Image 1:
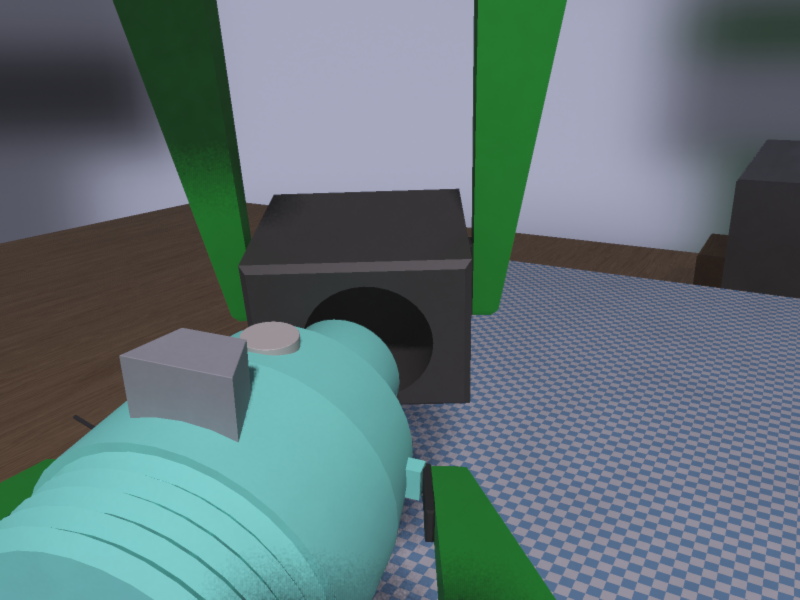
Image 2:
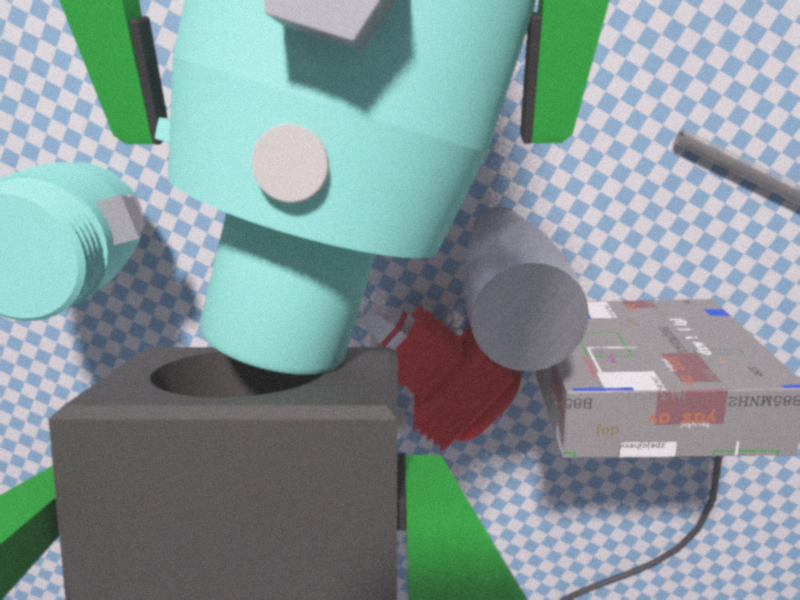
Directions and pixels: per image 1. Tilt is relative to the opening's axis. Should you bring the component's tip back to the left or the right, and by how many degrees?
The left, 17°
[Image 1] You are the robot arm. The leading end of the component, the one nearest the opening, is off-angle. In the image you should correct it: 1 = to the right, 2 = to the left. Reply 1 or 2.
2
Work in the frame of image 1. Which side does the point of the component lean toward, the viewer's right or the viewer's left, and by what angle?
The viewer's right, 17°
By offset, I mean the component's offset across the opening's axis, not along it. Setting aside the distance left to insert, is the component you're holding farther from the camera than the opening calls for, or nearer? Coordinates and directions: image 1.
Farther
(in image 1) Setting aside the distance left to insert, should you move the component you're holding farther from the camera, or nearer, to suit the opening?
Nearer
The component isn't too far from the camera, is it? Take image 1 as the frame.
Yes, it is.
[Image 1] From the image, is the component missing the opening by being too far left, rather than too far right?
Yes
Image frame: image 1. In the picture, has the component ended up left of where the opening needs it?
Yes
